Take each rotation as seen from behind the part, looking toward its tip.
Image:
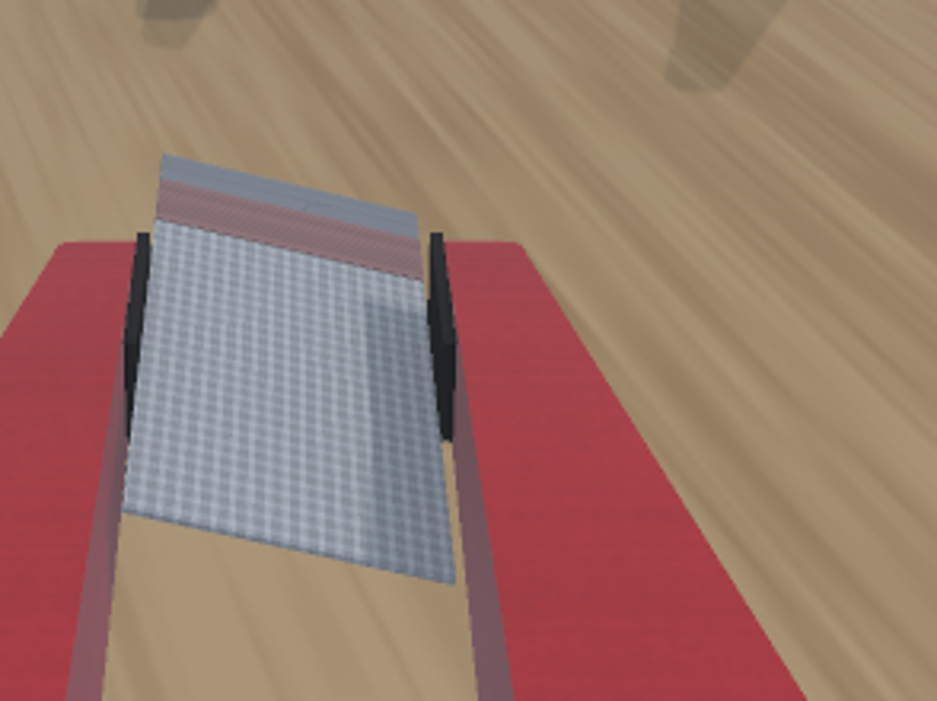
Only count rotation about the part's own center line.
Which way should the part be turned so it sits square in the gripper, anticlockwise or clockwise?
anticlockwise

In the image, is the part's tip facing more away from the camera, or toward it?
away
